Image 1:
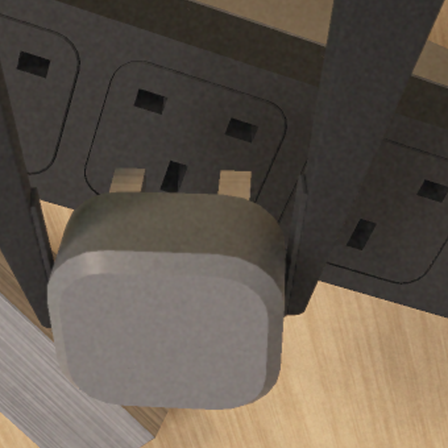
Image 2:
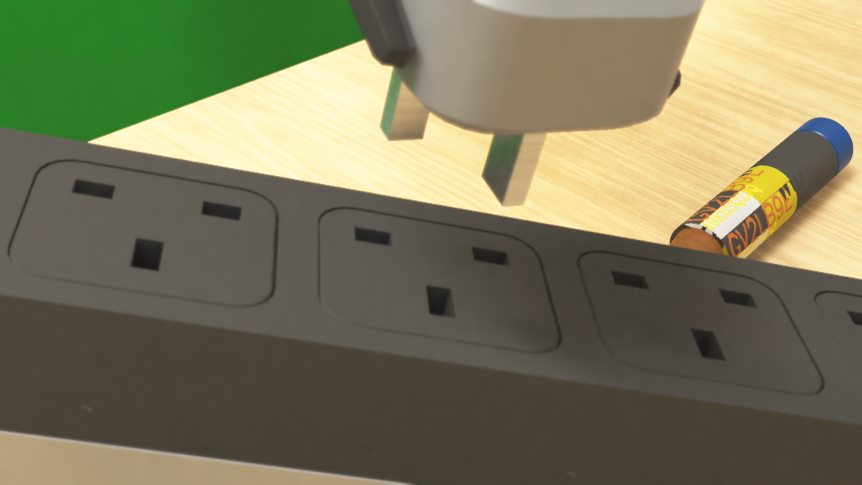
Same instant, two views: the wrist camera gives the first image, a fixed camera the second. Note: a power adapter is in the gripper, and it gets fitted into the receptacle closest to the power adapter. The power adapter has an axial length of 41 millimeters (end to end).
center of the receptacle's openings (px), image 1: (183, 151)
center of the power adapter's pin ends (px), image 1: (184, 213)
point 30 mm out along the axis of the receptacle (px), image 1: (179, 219)
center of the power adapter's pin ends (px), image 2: (482, 165)
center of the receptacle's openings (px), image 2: (436, 276)
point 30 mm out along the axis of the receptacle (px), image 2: (482, 127)
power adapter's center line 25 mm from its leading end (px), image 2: (521, 31)
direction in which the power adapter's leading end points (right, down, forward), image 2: [-0.21, 0.78, 0.59]
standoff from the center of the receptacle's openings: 24.0 mm
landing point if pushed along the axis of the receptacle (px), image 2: (445, 283)
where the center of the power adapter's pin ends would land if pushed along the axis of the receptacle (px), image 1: (187, 159)
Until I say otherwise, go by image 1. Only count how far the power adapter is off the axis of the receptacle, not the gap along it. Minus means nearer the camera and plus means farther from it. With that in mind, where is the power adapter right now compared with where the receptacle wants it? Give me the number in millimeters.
+2.1 mm
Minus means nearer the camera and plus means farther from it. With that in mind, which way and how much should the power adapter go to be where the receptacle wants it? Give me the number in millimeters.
-2.1 mm
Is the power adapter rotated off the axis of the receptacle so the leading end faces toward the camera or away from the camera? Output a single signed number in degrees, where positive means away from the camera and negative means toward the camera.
-4
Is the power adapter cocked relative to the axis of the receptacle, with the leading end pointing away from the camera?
no
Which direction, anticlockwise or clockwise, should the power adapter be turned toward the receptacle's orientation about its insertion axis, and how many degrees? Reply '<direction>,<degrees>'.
clockwise,20
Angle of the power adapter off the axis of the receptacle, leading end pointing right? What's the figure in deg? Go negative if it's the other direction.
3
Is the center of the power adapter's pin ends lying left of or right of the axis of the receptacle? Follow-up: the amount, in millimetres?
right, 1.0 mm
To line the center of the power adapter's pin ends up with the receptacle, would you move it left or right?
left
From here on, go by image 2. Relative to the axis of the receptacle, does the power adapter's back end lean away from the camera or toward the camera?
toward
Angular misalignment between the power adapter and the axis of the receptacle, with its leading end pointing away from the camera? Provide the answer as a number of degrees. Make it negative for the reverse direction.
5
